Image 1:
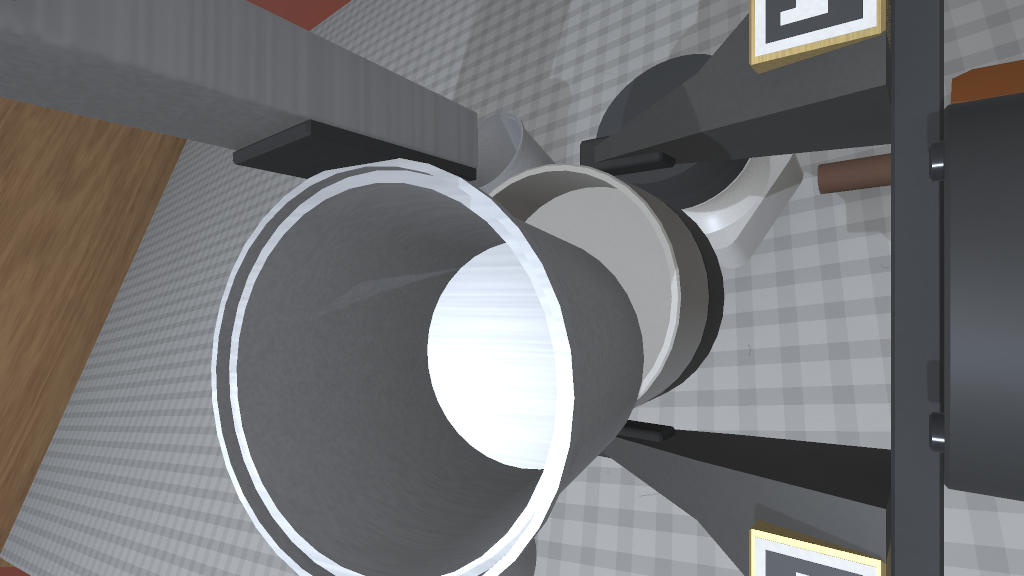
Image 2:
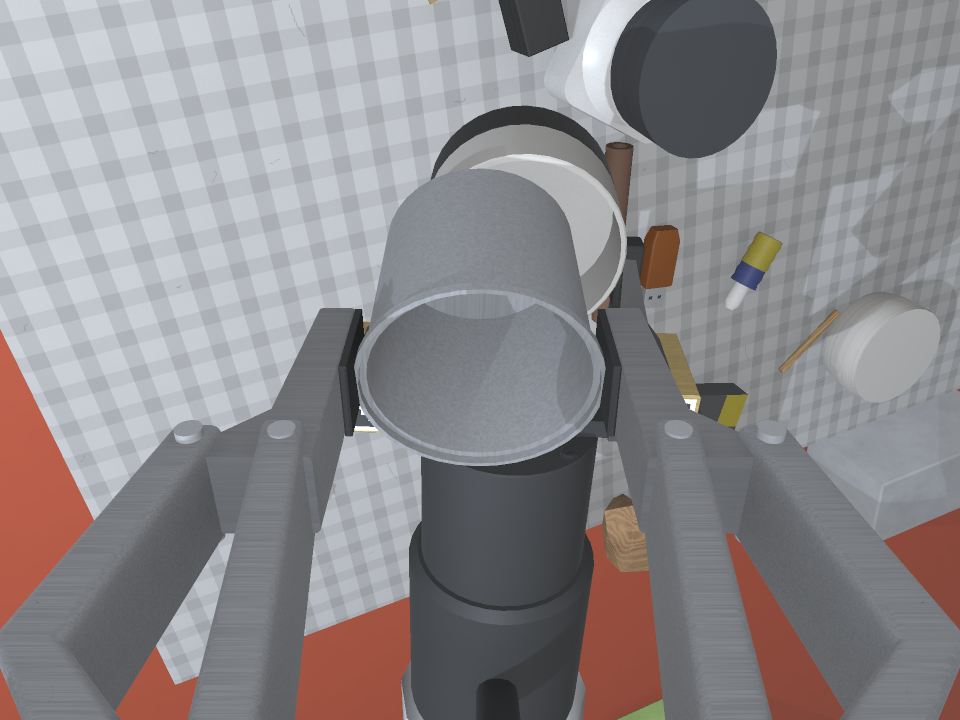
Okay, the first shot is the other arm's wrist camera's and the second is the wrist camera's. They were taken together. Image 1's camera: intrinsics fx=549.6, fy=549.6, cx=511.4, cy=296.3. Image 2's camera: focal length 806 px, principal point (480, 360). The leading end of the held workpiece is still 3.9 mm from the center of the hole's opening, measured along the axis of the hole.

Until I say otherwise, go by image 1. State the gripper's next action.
Swing the held workpiece's back end 8 degrees further from the camera, pivoting on its leading end. Shift the held workpiece 10.7 mm toward the top of the picture and 3.7 mm nearer to the camera. Then slide it straight in.
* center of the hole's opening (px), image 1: (546, 296)
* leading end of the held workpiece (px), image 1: (525, 353)
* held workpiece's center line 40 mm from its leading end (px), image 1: (400, 373)
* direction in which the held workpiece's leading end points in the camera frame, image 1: [0.43, 0.03, 0.90]
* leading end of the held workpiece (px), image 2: (479, 249)
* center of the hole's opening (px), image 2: (523, 253)
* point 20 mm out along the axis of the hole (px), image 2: (524, 294)
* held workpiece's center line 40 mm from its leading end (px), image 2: (479, 362)
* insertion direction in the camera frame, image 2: [0.02, -0.59, 0.81]
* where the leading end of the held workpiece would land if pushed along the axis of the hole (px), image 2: (480, 242)
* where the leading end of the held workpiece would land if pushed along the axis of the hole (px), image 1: (535, 351)

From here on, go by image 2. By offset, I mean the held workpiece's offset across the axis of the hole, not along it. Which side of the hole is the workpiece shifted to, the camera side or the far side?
The camera side, 3.1 mm.

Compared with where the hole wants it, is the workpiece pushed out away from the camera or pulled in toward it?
Pulled in

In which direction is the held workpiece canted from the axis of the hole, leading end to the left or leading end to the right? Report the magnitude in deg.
left, 1 degree

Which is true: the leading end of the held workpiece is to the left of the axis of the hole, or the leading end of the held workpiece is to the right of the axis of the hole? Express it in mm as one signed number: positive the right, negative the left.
-10.9

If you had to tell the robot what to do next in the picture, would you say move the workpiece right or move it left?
I'd say move it right.
